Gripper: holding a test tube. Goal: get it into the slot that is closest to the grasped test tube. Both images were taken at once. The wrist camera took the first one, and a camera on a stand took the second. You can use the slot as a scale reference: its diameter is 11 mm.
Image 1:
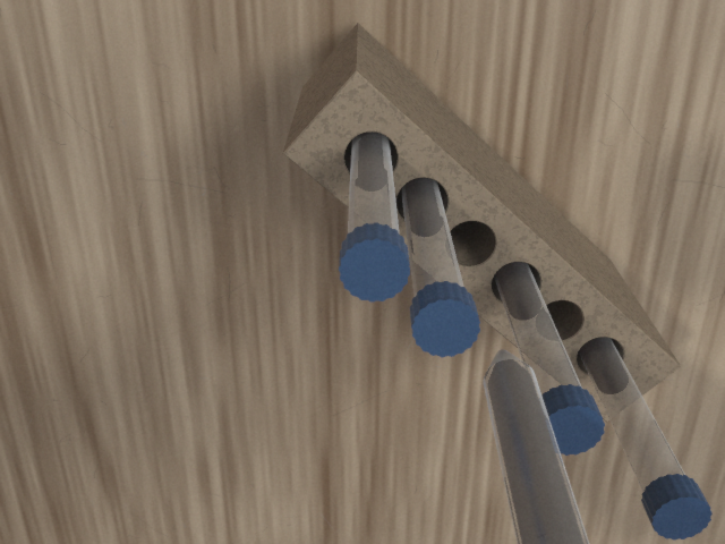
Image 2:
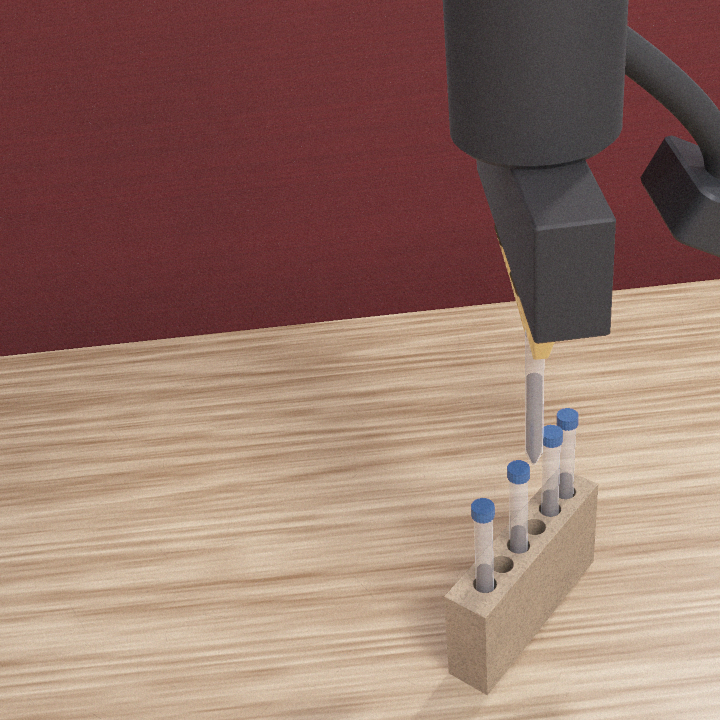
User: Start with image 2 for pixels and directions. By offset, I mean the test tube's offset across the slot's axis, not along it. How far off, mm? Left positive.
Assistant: 0.7 mm
